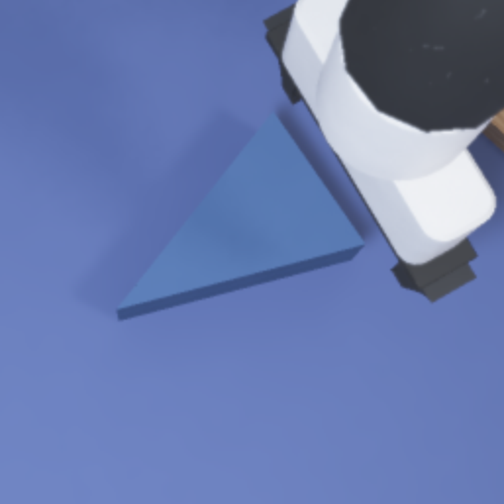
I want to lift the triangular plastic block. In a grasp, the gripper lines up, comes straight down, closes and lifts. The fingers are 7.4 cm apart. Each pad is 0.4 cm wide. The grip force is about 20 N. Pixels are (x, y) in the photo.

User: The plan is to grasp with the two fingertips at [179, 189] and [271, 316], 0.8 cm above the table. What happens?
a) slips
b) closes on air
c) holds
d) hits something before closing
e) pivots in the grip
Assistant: c
